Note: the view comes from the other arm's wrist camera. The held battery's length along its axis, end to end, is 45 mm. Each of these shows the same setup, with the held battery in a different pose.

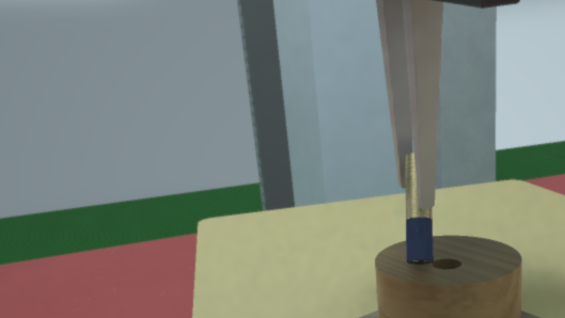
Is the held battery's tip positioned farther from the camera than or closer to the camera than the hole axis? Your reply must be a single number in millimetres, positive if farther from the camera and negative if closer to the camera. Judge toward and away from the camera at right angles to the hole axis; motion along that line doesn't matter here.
-4.4
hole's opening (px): (446, 263)
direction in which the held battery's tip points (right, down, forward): [0.00, 0.98, -0.21]

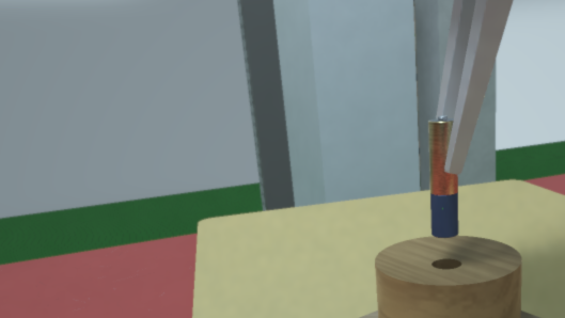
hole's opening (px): (446, 263)
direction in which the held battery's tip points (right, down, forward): [0.07, 0.95, 0.30]

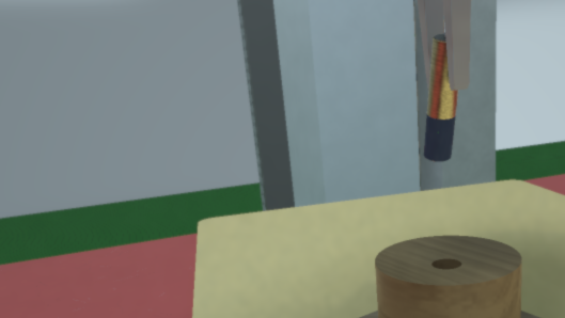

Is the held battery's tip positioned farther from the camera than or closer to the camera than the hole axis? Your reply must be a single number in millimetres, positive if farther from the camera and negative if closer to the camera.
+3.9
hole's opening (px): (446, 263)
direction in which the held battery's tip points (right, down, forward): [-0.01, 0.83, 0.56]

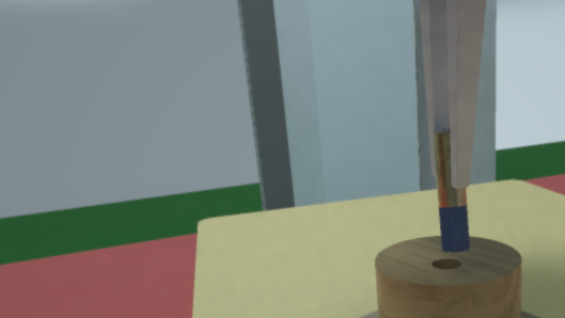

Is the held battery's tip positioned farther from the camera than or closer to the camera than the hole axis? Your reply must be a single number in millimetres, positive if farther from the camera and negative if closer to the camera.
-8.5
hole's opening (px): (446, 263)
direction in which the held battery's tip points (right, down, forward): [0.10, 0.98, 0.18]

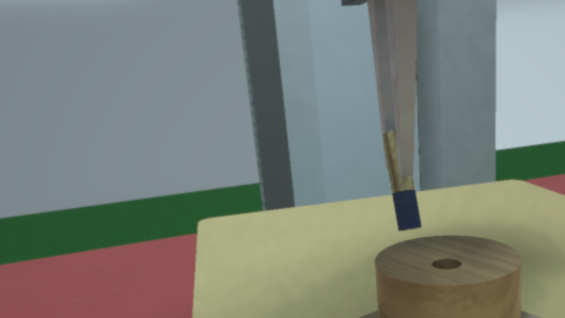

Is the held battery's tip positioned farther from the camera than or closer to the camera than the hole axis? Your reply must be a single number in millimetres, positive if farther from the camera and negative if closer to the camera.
+27.9
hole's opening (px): (446, 263)
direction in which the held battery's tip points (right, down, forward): [0.17, 0.99, -0.04]
